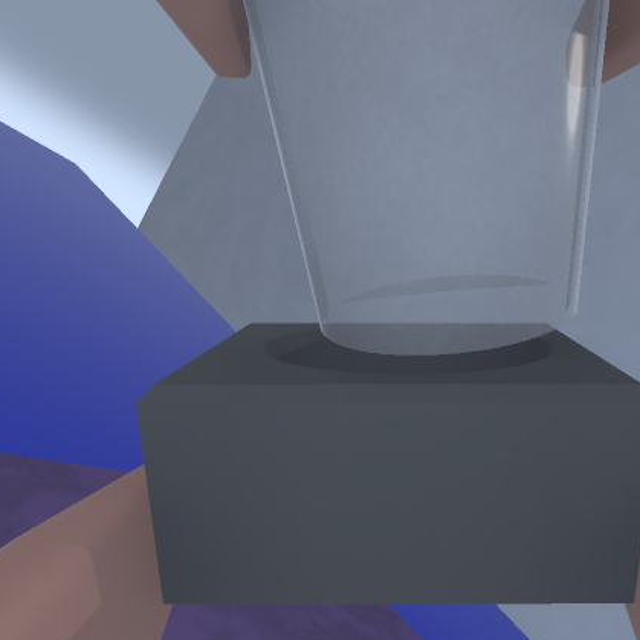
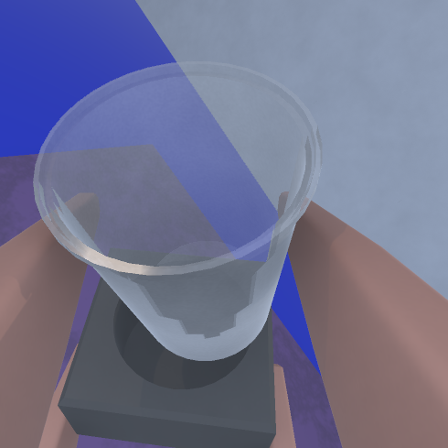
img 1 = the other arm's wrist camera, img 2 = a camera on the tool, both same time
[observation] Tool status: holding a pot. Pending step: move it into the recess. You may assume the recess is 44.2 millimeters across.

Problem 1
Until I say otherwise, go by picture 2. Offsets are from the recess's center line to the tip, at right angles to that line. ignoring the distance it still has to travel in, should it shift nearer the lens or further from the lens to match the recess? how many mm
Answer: nearer the lens, 5.5 mm
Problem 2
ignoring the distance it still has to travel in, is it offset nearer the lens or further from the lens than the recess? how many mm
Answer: further from the lens, 5.5 mm
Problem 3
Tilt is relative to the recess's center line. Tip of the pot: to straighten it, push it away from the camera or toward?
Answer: Toward
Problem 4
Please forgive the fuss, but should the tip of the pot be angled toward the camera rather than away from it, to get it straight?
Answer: Yes
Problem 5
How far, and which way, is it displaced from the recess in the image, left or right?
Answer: 6.9 mm right
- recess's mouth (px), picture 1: [407, 344]
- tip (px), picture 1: [446, 310]
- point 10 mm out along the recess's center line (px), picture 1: [407, 276]
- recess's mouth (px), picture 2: [183, 316]
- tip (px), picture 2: [205, 294]
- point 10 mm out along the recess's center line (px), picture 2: [182, 299]
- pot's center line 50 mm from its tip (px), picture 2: [184, 199]
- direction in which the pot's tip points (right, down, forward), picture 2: [0.12, 0.60, 0.79]
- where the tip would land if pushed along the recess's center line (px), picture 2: [205, 301]
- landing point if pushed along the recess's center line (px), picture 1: [445, 337]
